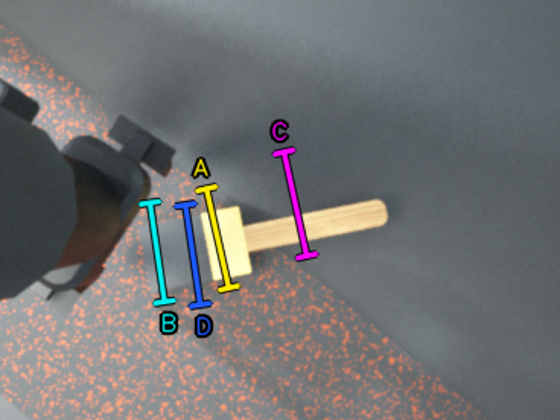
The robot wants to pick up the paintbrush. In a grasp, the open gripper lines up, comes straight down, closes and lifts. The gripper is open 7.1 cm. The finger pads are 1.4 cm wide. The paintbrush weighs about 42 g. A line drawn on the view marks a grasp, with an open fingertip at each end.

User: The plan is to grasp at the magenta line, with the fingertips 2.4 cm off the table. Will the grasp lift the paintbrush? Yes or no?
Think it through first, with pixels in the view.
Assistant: Open fingertips: [284, 152] and [306, 255]
Way in: clear.
Between the pads: nothing. They close 1.2 cm short of it.
Answer: No
